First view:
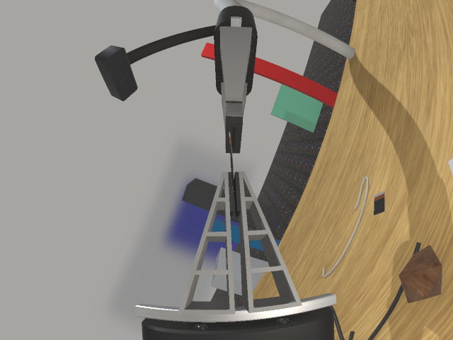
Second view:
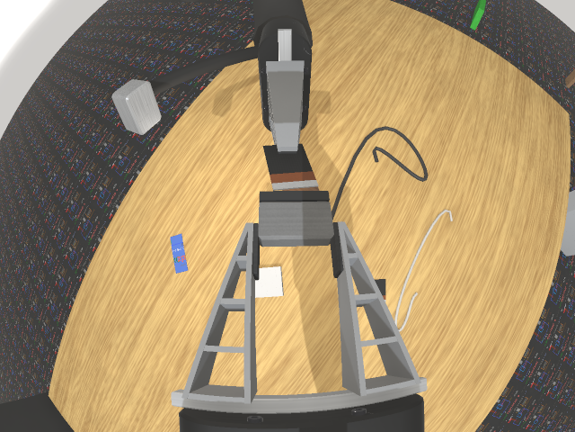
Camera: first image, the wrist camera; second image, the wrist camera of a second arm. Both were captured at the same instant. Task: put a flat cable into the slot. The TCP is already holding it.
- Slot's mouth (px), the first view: [233, 139]
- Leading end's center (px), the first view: [230, 145]
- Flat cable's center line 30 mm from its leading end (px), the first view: [233, 184]
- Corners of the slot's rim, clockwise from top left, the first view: [232, 127], [235, 127], [234, 149], [231, 149]
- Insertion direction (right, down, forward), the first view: [0.04, -0.88, 0.47]
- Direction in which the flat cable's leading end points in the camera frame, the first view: [-0.03, -0.78, 0.62]
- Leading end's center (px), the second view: [296, 188]
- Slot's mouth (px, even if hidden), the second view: [293, 197]
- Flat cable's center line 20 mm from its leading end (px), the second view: [287, 159]
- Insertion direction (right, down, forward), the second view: [0.04, 0.88, -0.48]
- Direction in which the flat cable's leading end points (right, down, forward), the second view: [0.22, 0.83, -0.52]
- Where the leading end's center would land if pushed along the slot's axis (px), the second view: [296, 195]
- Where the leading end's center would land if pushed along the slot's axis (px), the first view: [231, 140]

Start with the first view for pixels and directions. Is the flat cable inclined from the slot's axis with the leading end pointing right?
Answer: No

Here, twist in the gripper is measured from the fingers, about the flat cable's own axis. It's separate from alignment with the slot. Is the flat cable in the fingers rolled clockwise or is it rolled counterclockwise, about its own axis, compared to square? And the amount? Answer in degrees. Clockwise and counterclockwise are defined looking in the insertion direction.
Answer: Counterclockwise, 6.8 degrees

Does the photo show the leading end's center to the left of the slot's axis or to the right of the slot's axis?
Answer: Left

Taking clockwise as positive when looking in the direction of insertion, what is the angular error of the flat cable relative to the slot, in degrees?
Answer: -5.2°

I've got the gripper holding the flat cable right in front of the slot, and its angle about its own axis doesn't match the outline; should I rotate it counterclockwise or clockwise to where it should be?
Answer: Rotate it 5.2° clockwise.

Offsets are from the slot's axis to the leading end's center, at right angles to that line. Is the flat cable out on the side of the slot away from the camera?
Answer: Yes

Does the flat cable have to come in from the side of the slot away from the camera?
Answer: Yes

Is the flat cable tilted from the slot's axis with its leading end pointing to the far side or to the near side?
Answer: Far side

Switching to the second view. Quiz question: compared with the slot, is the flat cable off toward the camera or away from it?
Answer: Toward it

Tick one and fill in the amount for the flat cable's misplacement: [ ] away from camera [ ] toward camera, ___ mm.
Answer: Toward camera, 1.3 mm
